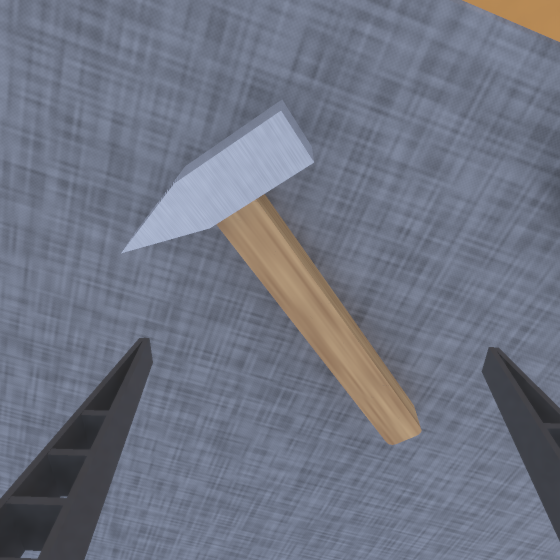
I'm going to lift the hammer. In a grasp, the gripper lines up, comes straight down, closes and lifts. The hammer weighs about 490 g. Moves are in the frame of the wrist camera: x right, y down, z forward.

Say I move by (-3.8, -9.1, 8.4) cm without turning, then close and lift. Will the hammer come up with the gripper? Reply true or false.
false

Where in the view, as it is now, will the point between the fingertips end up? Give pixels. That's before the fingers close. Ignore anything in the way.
(220, 128)

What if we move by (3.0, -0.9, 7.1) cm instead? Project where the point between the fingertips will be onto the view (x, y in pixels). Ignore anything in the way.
(376, 308)

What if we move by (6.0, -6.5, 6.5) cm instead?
(449, 176)

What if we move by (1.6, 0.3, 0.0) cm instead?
(373, 366)

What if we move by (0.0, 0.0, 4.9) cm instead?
(307, 335)

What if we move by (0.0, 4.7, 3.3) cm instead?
(310, 474)

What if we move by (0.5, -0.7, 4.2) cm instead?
(321, 319)

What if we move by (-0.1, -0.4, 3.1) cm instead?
(308, 330)
